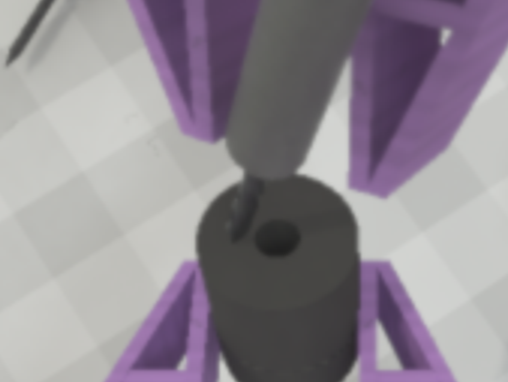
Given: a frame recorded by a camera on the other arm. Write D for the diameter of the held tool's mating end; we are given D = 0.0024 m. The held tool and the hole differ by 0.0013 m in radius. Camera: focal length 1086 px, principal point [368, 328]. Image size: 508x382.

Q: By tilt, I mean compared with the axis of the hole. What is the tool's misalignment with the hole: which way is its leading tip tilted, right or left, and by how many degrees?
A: Left, 13.5 degrees

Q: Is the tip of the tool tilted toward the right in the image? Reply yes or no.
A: no

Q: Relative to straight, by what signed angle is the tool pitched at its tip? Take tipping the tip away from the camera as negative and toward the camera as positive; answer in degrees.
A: -9.6°

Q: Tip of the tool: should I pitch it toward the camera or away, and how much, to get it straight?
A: Toward, 9.6°
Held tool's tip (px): [233, 242]
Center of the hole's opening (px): [277, 238]
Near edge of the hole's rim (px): [280, 257]
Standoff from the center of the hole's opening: 0.000 m
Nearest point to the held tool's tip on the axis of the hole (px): [277, 237]
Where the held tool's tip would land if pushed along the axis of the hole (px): [233, 243]
